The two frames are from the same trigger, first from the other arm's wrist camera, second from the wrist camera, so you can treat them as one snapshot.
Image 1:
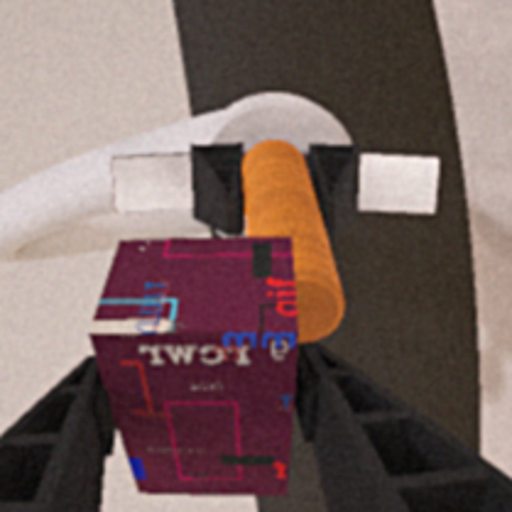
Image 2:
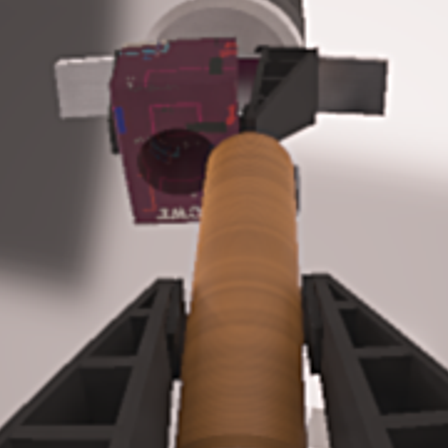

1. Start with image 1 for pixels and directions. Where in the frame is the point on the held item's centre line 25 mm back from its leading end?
(288, 252)
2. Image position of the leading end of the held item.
(298, 313)
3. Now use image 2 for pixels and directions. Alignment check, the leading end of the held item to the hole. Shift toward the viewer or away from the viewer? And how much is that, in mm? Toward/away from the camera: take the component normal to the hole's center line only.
5.8 mm away
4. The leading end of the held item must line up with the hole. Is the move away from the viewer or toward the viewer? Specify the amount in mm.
5.8 mm away
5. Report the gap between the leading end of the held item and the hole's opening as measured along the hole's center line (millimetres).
8.7
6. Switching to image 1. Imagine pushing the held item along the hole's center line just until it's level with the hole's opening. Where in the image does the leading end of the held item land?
(300, 340)
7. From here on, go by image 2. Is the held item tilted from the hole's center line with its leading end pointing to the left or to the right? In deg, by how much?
3 deg right
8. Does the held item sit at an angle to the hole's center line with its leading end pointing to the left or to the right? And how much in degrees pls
3 deg right
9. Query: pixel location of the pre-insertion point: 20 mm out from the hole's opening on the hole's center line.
(173, 212)
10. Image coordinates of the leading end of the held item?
(250, 166)
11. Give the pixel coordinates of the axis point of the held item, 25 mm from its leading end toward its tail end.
(248, 232)
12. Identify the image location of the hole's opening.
(178, 163)
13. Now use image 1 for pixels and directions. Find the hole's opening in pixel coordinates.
(210, 325)
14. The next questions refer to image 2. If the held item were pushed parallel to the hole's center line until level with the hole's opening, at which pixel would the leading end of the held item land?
(249, 147)
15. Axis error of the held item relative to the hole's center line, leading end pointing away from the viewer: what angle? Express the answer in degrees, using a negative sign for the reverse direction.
2
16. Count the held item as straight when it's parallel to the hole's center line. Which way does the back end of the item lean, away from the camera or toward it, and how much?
Toward the camera, 2 degrees.
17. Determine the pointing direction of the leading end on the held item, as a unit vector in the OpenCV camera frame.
[-0.01, -0.73, 0.68]
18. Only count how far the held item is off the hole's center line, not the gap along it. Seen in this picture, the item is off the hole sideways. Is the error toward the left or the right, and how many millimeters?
Toward the right, 18.4 mm
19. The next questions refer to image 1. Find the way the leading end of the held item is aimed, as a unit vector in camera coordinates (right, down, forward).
[0.03, 0.71, -0.71]
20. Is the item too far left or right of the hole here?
right
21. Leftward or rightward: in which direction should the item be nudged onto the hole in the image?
Leftward
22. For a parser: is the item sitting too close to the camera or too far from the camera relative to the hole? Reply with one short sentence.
It is too far from the camera.
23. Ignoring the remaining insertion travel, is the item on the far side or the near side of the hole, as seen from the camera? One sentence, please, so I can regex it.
It is on the far side.
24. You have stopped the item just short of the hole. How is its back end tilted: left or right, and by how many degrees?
Left, 3°
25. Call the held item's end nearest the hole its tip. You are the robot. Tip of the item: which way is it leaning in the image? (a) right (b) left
a
